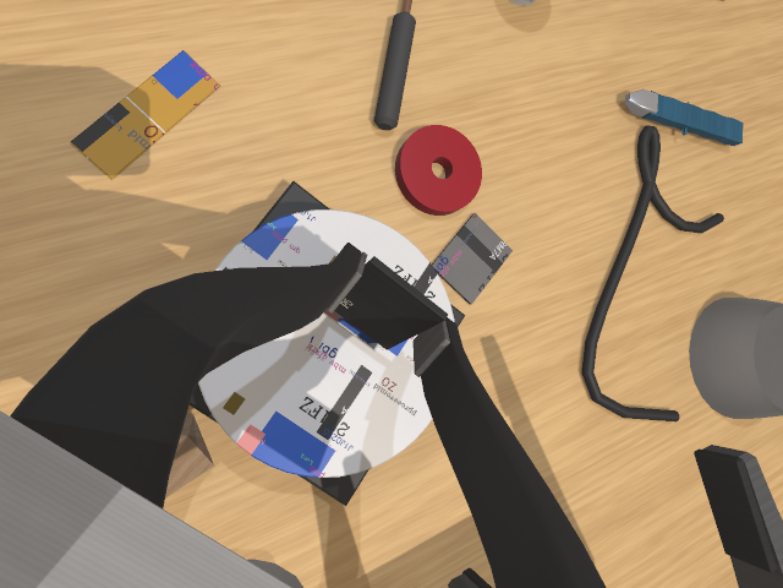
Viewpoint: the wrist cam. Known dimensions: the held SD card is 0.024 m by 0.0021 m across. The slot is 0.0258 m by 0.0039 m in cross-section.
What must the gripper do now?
Swing the held SD card's tail end 10° left and 14° down in the image, pivoting on its leading end. Move the held SD card 1.2 mm left and 1.5 mm up in the image. Then push it straight in.
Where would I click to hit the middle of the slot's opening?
x=345, y=320
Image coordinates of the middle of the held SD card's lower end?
x=356, y=324
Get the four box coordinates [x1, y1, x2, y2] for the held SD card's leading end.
[322, 297, 389, 350]
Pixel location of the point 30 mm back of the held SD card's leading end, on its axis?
x=406, y=291
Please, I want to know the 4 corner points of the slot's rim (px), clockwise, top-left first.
x=316, y=291, x=380, y=339, x=374, y=349, x=308, y=301
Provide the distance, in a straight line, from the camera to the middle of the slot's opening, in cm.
16.4 cm
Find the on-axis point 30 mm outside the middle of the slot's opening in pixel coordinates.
x=372, y=315
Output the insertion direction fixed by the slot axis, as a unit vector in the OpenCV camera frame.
[-0.31, 0.10, 0.94]
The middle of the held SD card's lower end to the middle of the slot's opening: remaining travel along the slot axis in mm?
Unclear when looking along the axis: roughly 4 to 21 mm. A side view would settle it.
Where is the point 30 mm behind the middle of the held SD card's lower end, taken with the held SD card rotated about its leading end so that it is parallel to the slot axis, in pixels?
x=387, y=319
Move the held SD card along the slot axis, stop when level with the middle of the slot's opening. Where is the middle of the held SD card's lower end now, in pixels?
x=349, y=325
